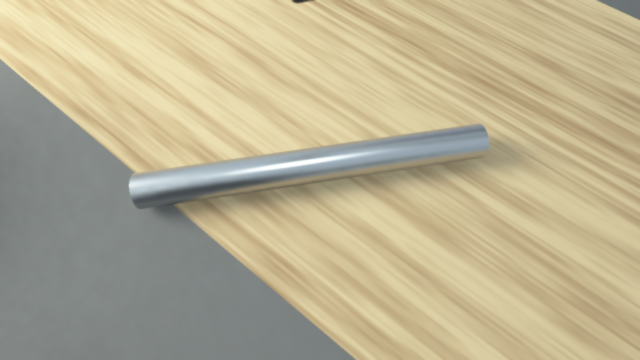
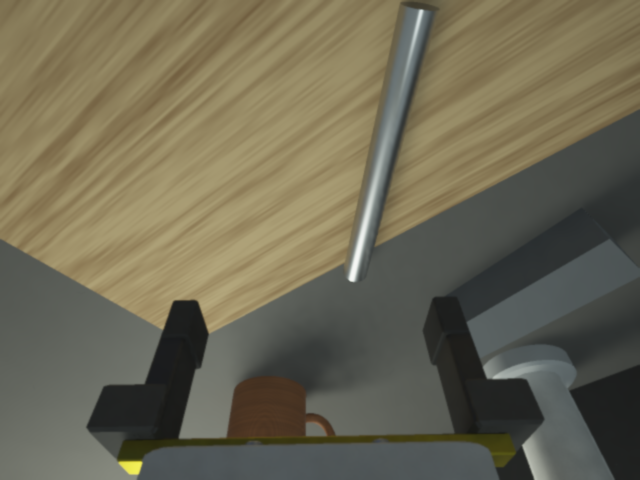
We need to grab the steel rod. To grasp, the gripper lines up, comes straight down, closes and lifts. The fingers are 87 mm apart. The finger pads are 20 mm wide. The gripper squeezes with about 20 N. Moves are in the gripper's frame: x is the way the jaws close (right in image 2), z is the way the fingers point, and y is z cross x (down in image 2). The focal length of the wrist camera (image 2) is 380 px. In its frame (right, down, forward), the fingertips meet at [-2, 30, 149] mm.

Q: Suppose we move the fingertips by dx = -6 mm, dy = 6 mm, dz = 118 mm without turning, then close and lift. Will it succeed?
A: No.
